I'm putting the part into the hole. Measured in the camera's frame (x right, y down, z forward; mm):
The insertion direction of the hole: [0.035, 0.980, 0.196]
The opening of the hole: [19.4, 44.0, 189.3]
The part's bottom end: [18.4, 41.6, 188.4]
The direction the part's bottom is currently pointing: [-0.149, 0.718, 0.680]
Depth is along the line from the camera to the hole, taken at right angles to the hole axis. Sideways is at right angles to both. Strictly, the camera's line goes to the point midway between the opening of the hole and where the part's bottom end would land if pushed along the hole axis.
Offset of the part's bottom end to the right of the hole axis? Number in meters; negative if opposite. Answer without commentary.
-0.001
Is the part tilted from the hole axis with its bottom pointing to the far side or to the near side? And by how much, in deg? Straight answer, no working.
far side, 31°
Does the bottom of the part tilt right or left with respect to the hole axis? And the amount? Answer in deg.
left, 13°
